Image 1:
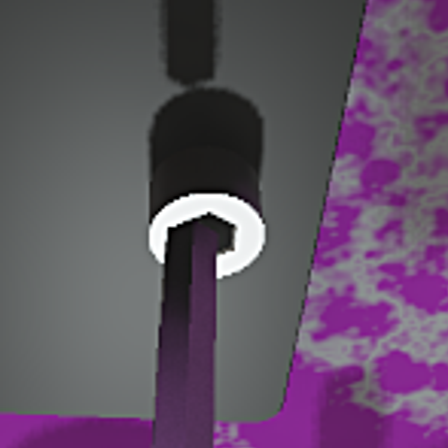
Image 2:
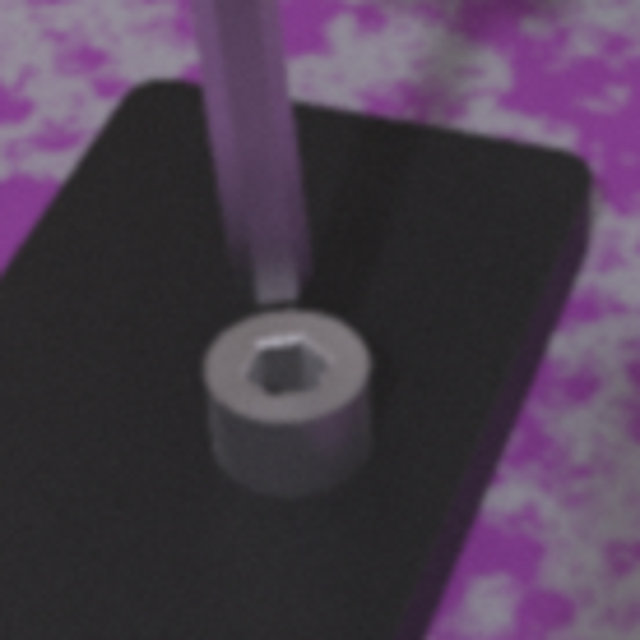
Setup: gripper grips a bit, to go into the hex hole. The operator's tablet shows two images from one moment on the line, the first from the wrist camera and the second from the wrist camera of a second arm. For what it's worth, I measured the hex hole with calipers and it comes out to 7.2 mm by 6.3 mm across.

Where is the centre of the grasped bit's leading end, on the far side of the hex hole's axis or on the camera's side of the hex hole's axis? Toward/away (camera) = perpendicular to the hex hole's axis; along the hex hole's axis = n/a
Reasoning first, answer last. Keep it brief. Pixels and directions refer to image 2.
Image 2: tip at [274, 282], hex hole at [286, 365]
Image 1: tip at [190, 238], hex hole at [206, 236]
Let g be the gap along the axis, d the offset away from image 2's camera, and s the offset to the right in image 2
s ≈ -0.5 mm
In image 2 it looks 7.0 mm out along the axis: 0.74 g + 0.68 d = 7.0
In image 1 it looks 0.1 mm out along the axis: 0.67 g - 0.71 d - 0.2 s = 0.1
Solving: g = 5.1 mm, d = 4.8 mm
Answer: Far side
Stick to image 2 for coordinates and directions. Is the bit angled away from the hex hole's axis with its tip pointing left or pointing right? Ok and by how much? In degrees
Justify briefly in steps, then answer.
Tip at [274, 282]
20 mm back along its center line: [245, 82]
If it were straight, that would be at [258, 83]
The difference has a component of 13.2 px left
At about 13.06 px/mm, that's 13.2 / 13.06 = 1.0 mm
Its tail end leans asin(1.0 / 20) = 3° that way, so its tip points right
Answer: 3° right
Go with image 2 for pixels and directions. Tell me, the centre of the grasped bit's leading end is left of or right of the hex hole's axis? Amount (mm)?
0.5 mm left
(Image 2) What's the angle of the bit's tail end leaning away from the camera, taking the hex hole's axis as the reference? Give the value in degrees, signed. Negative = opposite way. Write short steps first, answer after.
If it were straight, the bit would be seen about 50° from end-on
It's seen about 51° from end-on
Its tail end leans 51 - 50 = 1° away from the camera, so its tip points towards the camera
Answer: 1
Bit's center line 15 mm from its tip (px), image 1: [186, 334]
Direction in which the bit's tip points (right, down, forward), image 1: [0.05, -0.67, 0.74]
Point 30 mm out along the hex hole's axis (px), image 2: [264, 66]
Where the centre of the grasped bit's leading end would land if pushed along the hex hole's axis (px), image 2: [277, 327]
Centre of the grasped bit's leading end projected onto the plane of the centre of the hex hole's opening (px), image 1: [189, 209]
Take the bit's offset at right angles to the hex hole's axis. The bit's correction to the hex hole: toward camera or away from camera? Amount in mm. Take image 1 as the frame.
Away from camera, 4.5 mm.
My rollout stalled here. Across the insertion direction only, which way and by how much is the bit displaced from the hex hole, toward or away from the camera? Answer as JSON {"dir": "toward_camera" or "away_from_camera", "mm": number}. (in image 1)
{"dir": "toward_camera", "mm": 4.5}
